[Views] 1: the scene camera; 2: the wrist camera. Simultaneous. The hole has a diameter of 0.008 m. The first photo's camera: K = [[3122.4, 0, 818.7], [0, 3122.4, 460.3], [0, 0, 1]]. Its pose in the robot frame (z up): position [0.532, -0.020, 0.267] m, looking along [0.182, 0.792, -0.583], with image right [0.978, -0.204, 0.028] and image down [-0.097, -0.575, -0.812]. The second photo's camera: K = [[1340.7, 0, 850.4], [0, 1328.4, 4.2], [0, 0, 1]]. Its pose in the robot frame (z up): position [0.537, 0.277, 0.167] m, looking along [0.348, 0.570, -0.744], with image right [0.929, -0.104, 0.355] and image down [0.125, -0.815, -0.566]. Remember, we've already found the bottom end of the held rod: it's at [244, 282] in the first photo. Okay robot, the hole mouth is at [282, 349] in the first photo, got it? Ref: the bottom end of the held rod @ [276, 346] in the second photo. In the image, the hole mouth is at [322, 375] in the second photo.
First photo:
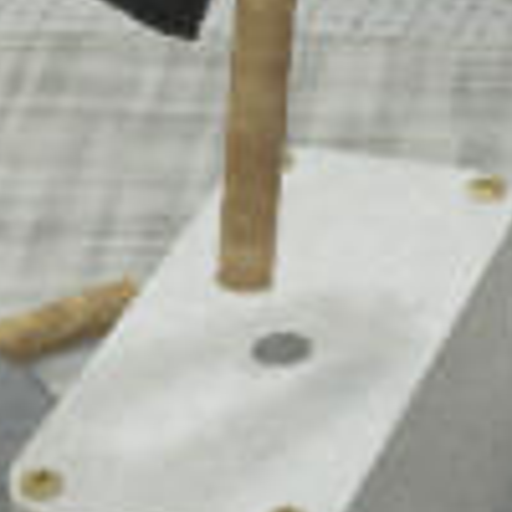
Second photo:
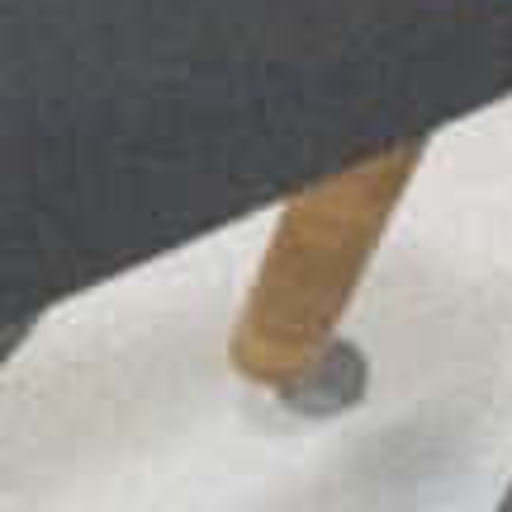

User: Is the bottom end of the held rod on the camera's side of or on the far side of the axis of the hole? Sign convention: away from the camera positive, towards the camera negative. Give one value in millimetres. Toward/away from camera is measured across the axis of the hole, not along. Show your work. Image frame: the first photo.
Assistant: The first photo: tip at [244, 282], hole at [282, 349]
The second photo: tip at [276, 346], hole at [322, 375]
Let g be the gap along the axis, d the offset away from the first photo's camera, and s the offset to the right in the first photo
s ≈ -4.0 mm
In the first photo it looks 8.8 mm out along the axis: 0.84 g + 0.55 d = 8.8
In the second photo it looks 2.0 mm out along the axis: 0.35 g + 0.94 d + 0.03 s = 2.0
Solving: g = 11.9 mm, d = -2.2 mm
=> -2.2
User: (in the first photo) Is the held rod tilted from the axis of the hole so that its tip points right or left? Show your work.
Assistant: Tip at [244, 282]
30 mm back along its center line: [261, 60]
If it were straight, that would be at [225, 72]
The difference has a component of 36.8 px right
At about 8.34 px/mm, that's 36.8 / 8.34 = 4.4 mm
Its rear end leans asin(4.4 / 30) = 8° that way, so its tip points left
=> left
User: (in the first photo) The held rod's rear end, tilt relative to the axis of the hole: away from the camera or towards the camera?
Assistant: away
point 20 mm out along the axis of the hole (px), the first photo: [271, 217]
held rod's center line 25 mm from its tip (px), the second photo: [352, 179]
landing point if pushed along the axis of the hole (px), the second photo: [271, 397]
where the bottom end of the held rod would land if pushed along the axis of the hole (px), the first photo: [252, 361]
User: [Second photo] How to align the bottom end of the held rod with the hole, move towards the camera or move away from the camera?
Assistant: away
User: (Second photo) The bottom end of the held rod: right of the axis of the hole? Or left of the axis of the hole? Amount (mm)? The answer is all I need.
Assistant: left, 4.0 mm
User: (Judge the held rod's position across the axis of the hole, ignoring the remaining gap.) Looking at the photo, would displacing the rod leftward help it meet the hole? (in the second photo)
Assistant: No
